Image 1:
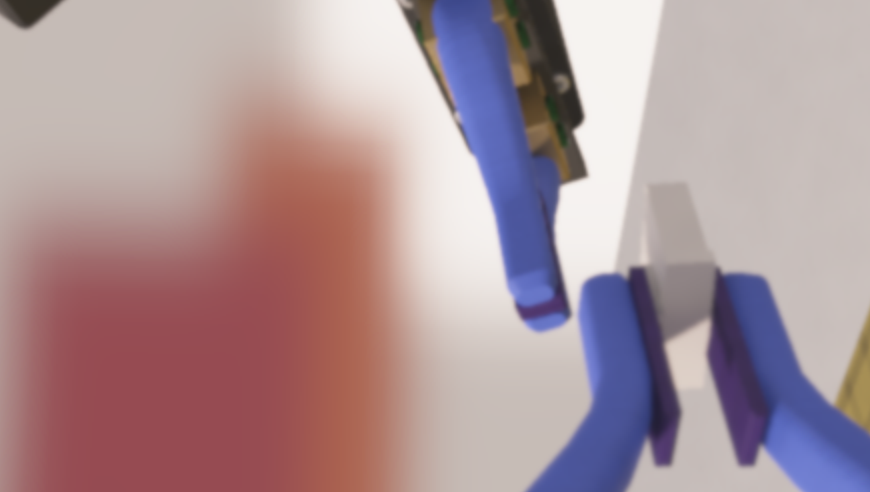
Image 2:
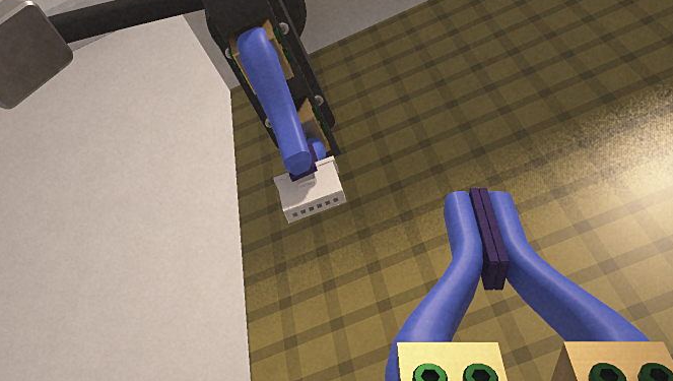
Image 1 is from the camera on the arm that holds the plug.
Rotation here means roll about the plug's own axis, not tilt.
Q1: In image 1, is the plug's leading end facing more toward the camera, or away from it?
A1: Away
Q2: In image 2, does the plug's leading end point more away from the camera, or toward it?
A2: Toward
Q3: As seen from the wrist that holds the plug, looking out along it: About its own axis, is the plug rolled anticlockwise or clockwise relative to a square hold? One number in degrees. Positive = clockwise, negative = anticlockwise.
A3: -5
